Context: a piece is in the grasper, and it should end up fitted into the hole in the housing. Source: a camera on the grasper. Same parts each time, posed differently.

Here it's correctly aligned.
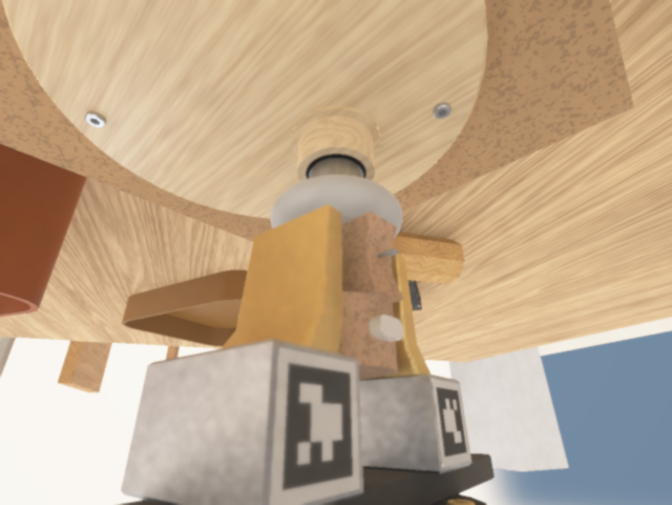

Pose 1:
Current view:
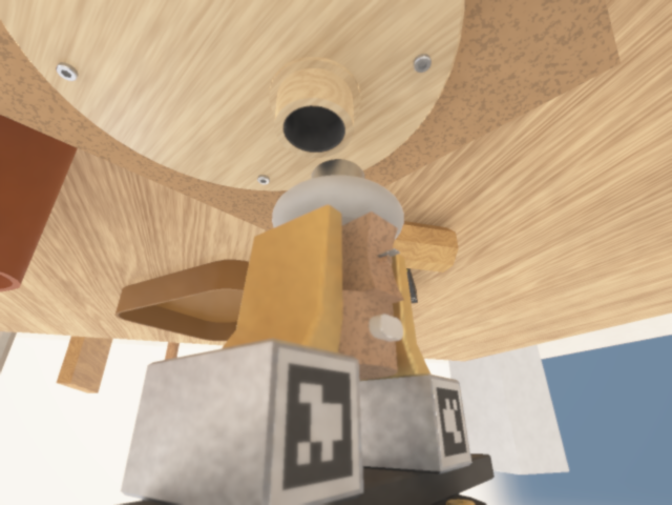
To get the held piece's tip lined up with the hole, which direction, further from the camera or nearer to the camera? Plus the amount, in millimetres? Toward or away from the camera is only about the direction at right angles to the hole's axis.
nearer, 6.9 mm

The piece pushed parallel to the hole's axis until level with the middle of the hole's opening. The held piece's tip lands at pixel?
(337, 151)

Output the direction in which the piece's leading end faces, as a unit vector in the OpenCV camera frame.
[0.00, -0.89, 0.45]

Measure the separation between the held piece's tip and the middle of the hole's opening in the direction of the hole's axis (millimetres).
8.1 mm

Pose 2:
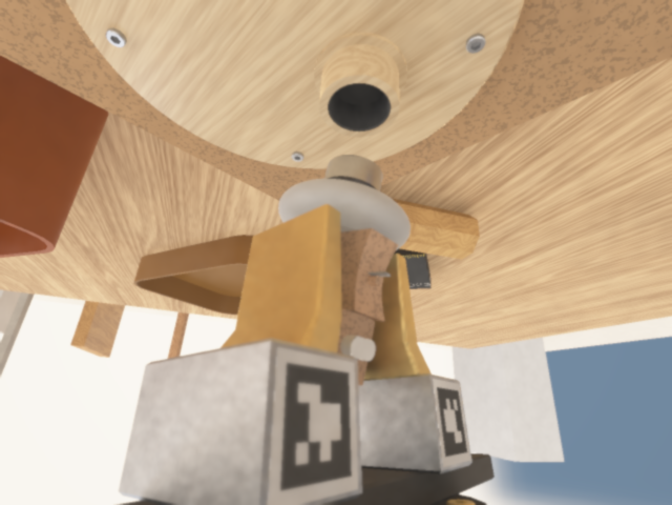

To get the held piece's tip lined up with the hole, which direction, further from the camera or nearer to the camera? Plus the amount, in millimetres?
nearer, 5.6 mm

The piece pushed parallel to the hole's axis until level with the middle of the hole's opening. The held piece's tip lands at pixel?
(357, 126)

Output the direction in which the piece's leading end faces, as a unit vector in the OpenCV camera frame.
[0.22, -0.94, 0.27]

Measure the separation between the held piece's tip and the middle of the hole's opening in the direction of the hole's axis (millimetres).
13.5 mm

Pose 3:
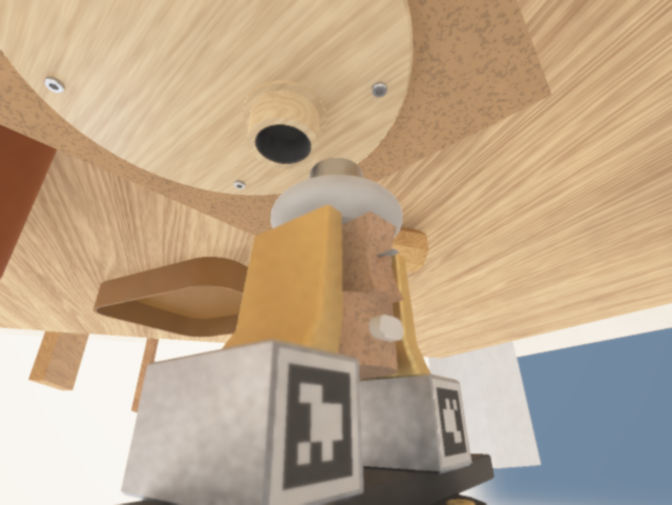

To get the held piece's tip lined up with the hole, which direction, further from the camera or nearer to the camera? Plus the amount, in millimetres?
further, 3.8 mm

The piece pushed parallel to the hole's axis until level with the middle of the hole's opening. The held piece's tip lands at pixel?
(335, 138)

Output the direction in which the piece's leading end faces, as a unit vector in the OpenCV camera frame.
[-0.01, -0.90, 0.43]

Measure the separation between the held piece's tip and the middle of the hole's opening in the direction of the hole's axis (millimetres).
11.9 mm

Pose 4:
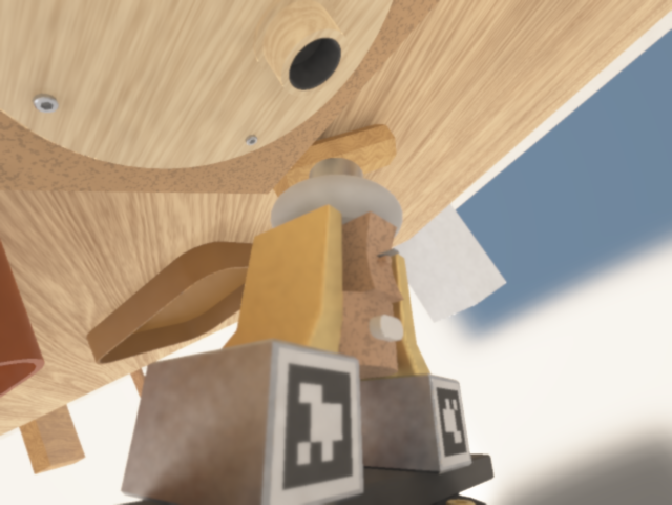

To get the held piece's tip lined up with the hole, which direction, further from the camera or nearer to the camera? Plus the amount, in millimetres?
nearer, 3.0 mm

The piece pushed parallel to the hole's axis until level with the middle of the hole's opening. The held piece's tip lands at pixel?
(286, 97)

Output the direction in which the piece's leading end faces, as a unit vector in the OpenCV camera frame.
[-0.01, -0.90, 0.43]

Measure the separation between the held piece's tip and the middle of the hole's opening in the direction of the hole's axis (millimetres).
25.8 mm

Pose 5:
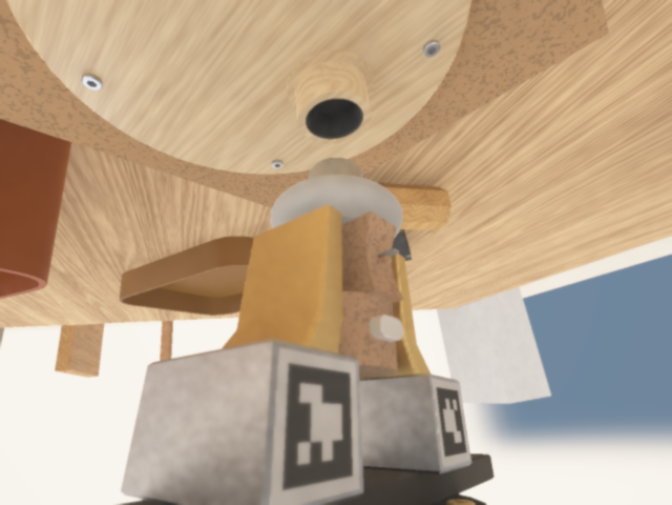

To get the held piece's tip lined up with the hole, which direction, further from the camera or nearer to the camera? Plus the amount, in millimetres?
nearer, 1.3 mm

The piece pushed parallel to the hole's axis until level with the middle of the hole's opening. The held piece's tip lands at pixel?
(329, 124)

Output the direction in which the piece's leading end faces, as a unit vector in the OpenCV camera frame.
[-0.01, -0.90, 0.43]

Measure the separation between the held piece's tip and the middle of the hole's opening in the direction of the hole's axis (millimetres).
15.4 mm

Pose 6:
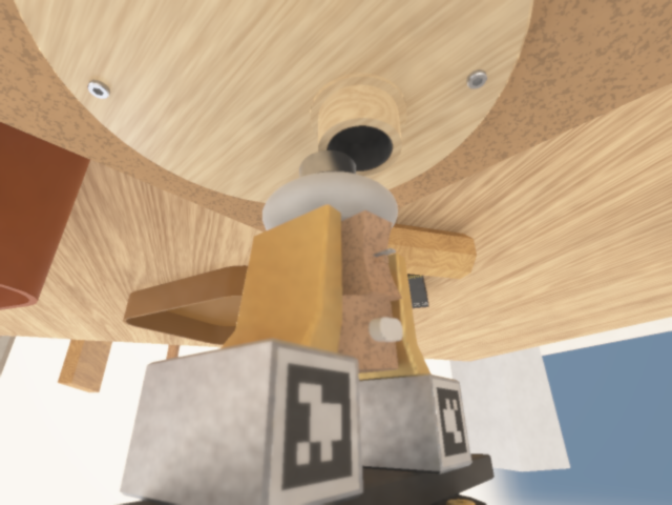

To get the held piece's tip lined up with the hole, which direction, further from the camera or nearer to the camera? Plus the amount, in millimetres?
nearer, 4.5 mm

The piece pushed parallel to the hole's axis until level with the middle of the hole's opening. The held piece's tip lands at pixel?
(327, 164)

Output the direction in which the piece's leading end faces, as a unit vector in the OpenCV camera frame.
[-0.06, -0.93, 0.35]

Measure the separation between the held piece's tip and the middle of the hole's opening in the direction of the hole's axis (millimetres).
0.8 mm

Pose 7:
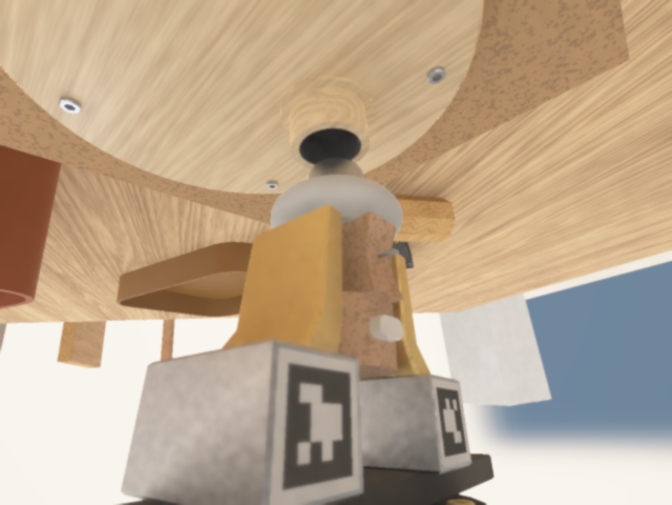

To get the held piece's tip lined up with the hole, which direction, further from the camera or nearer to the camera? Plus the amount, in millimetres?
nearer, 4.1 mm

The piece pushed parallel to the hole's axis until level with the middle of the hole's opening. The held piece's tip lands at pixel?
(334, 158)

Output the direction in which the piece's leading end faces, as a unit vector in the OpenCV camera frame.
[-0.01, -0.90, 0.43]

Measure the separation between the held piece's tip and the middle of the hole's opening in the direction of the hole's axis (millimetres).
4.8 mm
